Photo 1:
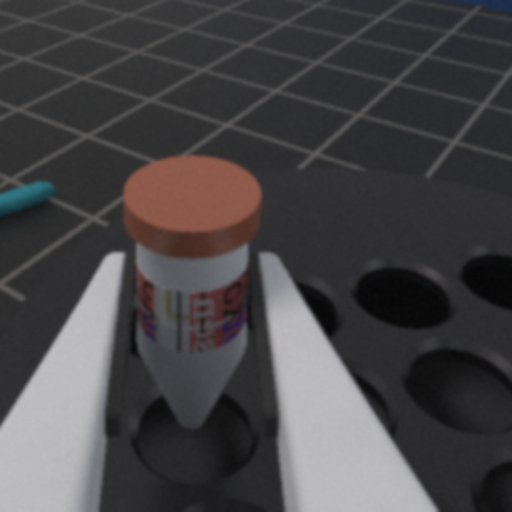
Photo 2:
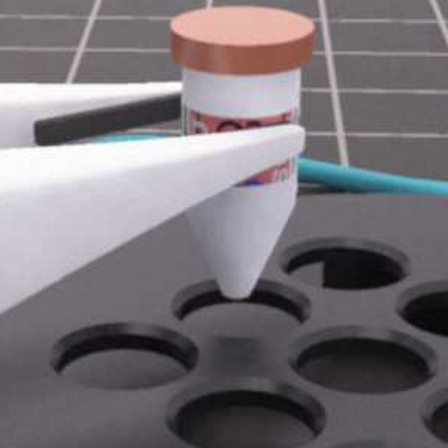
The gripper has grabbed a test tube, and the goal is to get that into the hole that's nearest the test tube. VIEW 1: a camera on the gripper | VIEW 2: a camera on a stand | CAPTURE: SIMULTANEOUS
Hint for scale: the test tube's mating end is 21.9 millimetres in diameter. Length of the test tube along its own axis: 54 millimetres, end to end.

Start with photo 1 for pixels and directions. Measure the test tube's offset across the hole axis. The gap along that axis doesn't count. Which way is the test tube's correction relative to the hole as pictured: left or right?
Right

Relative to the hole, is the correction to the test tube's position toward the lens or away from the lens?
Away from the lens

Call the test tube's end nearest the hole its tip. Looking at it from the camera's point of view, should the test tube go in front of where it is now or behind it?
behind
